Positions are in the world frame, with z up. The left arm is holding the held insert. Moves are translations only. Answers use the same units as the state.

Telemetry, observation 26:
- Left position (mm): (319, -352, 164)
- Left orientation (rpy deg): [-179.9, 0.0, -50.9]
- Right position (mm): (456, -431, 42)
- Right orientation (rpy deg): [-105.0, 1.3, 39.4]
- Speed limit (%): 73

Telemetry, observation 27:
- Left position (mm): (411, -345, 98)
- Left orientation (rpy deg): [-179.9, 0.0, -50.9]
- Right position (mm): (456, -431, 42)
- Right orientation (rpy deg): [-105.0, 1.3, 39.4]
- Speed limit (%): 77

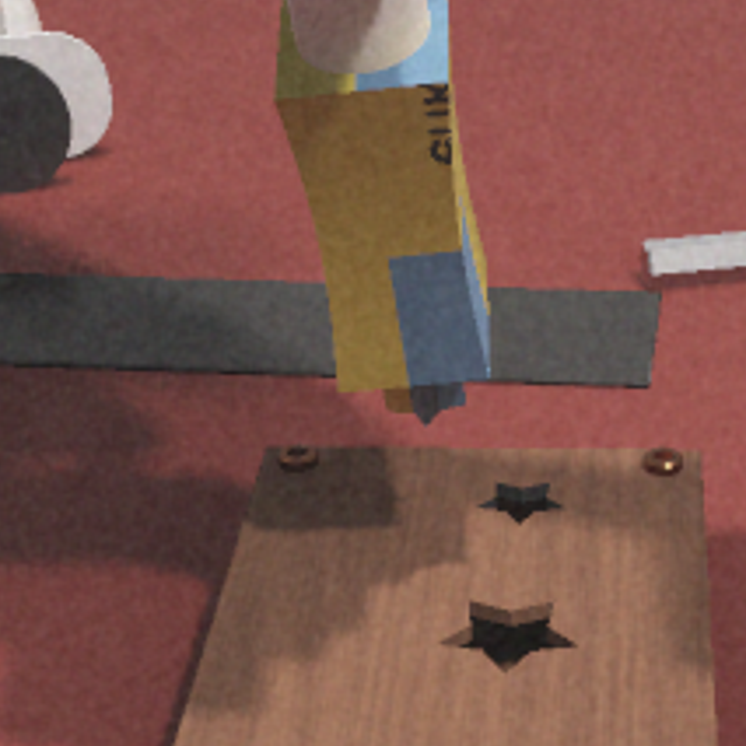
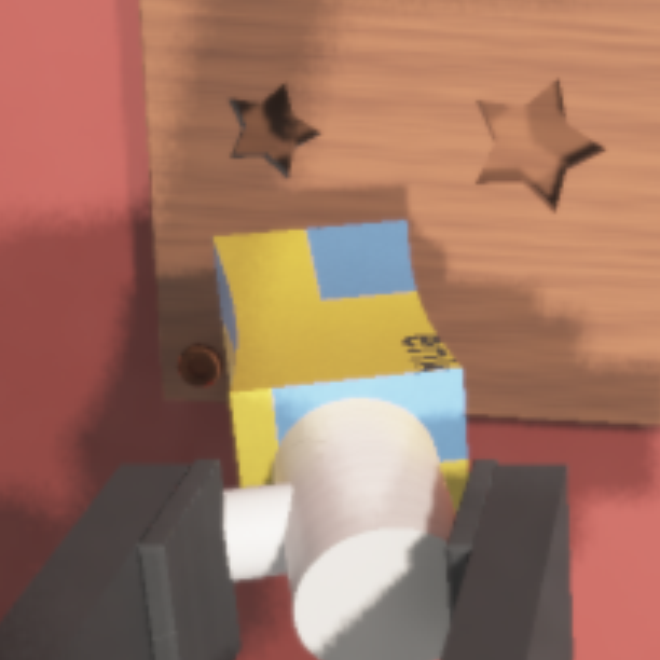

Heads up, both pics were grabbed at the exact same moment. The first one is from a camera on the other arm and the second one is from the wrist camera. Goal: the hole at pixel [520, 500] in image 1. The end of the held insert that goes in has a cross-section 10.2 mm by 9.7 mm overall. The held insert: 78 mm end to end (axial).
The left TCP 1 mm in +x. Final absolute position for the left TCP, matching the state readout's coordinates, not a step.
(412, -345, 98)
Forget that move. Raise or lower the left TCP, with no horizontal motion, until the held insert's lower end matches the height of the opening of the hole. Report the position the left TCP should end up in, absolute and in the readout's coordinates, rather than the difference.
(411, -345, 79)
